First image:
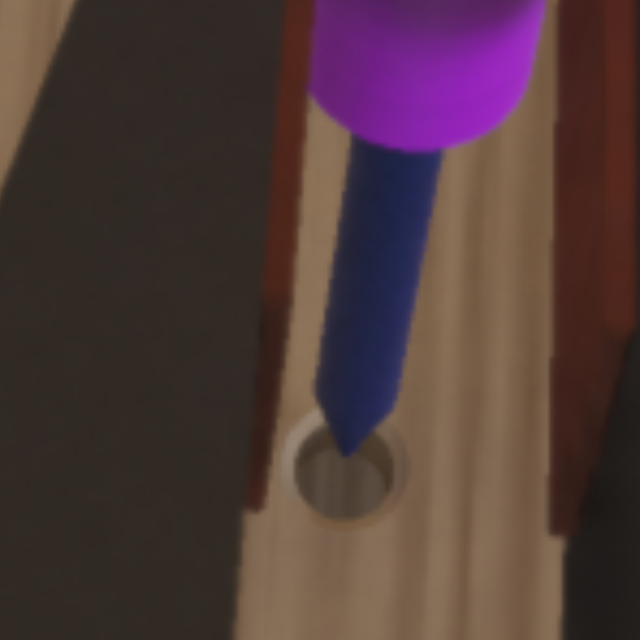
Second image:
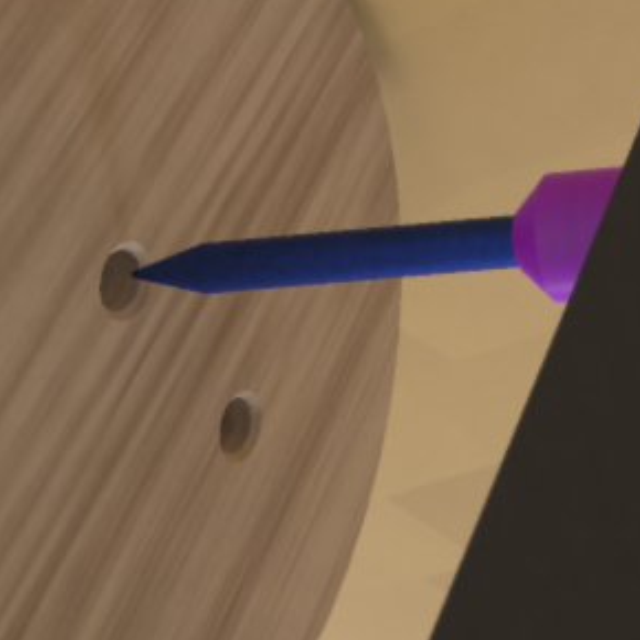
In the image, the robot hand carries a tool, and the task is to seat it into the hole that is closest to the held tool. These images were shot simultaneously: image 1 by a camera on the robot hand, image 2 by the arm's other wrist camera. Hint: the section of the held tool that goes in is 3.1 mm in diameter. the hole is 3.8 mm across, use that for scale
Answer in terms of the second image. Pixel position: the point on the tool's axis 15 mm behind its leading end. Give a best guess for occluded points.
(371, 253)
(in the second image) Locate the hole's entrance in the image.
(126, 281)
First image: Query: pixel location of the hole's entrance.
(344, 466)
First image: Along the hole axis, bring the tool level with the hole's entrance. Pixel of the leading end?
(345, 453)
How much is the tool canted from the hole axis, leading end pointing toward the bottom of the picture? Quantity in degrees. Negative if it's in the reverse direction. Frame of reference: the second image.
11
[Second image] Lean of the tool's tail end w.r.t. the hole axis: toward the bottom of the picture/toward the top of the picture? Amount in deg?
11 deg up
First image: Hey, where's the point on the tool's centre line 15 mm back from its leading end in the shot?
(381, 236)
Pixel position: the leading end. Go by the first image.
(345, 451)
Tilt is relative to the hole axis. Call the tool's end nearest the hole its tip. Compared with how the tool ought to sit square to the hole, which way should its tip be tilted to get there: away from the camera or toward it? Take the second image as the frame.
Away from the camera
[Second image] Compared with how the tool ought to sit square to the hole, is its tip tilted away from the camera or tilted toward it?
Toward it
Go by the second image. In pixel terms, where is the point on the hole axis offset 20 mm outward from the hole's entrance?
(424, 315)
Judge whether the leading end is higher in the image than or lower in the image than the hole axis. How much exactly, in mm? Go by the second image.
0 mm
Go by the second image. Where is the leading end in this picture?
(133, 274)
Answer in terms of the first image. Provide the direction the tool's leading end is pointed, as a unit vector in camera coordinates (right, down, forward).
[-0.11, 0.66, 0.74]
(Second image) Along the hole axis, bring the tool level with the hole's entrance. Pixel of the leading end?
(130, 274)
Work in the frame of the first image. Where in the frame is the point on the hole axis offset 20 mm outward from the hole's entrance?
(381, 299)
